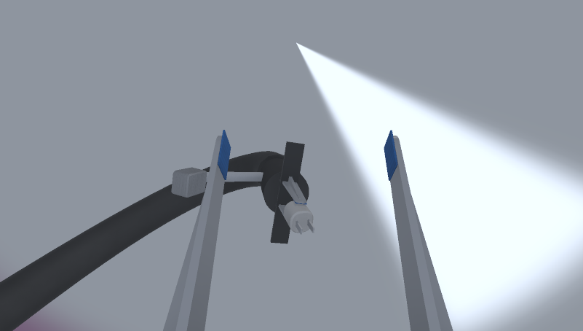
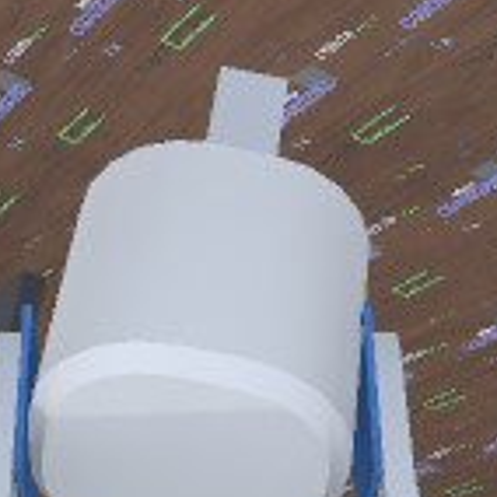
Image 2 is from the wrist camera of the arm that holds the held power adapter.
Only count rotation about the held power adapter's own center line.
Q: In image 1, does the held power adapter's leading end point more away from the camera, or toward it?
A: toward
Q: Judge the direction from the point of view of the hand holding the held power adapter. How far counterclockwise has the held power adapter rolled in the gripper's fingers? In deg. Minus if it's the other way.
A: -9
